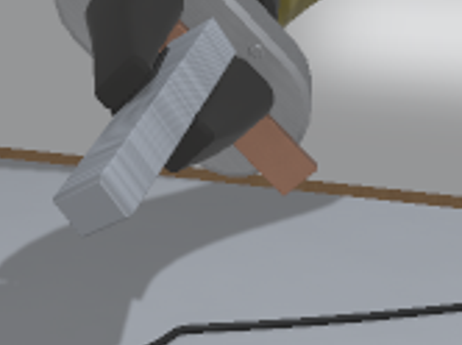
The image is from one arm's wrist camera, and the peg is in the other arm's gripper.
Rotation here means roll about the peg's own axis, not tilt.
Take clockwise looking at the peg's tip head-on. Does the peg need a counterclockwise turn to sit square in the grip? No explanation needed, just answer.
Yes
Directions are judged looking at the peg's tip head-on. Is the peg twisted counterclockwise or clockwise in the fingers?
Clockwise
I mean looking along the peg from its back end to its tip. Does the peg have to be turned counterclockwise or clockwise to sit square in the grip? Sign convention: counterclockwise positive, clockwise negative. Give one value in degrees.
-11
